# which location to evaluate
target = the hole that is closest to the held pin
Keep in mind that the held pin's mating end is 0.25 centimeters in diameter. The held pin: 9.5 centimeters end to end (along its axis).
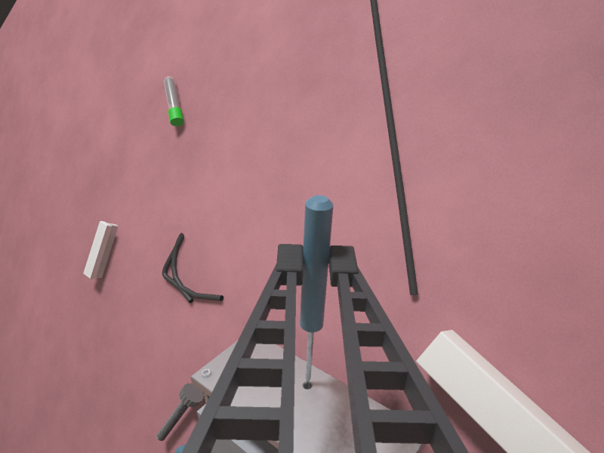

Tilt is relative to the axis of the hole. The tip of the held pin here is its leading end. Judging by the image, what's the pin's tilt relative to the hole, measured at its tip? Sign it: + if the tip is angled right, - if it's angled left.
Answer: -6°
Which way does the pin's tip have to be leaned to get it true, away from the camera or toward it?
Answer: Toward
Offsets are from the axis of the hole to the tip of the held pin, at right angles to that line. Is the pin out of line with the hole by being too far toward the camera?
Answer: No
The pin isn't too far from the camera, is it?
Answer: Yes, it is.
